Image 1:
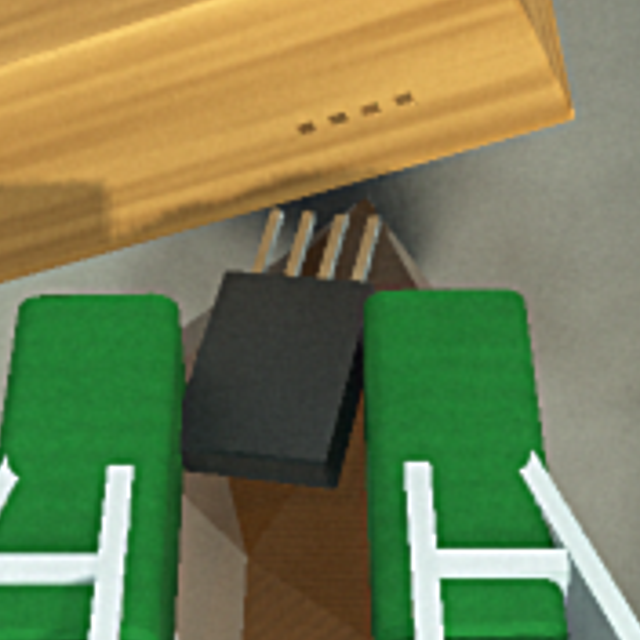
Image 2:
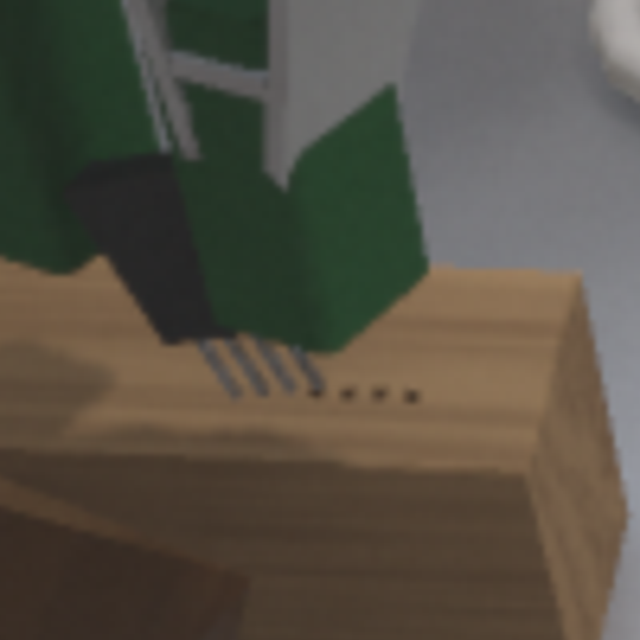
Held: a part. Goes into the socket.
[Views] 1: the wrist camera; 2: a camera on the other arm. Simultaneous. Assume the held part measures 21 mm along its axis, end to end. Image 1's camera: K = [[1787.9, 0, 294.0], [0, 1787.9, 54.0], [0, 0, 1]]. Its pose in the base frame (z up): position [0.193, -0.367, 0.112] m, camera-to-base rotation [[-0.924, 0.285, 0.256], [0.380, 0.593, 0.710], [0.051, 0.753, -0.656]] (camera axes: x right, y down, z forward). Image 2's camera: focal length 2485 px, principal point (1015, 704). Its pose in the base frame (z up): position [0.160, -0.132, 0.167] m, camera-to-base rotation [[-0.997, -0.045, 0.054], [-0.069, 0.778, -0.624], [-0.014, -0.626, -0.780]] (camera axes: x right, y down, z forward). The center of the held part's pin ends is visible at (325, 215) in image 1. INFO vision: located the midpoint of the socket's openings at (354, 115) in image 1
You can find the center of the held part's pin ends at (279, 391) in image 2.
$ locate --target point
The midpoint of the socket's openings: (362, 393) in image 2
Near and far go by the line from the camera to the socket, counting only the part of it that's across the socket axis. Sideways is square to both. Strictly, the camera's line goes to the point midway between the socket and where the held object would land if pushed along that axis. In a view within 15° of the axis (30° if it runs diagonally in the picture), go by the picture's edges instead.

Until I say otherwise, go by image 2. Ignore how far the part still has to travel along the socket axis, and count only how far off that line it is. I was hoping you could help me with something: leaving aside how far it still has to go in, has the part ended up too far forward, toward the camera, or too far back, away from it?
forward

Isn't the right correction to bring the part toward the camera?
No

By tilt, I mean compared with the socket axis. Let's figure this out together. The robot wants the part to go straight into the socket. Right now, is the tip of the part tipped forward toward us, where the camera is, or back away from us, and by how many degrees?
Forward toward us, 12 degrees.

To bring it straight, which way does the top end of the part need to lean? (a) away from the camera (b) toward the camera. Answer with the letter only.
b

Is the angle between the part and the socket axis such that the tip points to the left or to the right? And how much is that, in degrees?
Right, 13 degrees

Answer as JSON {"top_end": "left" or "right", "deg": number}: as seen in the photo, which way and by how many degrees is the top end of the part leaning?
{"top_end": "left", "deg": 13}

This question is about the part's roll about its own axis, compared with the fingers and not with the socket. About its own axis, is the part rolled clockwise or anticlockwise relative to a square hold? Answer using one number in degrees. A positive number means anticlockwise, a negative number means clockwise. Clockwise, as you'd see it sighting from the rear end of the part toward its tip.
13

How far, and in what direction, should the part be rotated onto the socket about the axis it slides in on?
8 degrees counterclockwise

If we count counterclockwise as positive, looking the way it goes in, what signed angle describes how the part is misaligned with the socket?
-8°

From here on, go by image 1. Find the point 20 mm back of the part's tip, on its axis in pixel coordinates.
(255, 456)

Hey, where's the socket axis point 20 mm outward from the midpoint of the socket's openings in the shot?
(376, 351)

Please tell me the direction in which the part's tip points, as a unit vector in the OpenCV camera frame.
[0.25, -0.75, 0.61]

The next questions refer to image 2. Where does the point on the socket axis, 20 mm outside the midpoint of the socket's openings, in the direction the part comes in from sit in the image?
(302, 194)

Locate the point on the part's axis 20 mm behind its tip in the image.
(139, 176)

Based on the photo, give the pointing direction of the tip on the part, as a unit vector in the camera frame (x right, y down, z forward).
[0.29, 0.68, 0.68]

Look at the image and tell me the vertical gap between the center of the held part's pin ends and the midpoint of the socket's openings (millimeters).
4.6 mm

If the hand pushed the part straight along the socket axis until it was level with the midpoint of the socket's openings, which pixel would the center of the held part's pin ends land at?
(293, 433)

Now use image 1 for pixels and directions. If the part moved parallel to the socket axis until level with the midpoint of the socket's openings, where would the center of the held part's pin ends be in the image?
(322, 166)
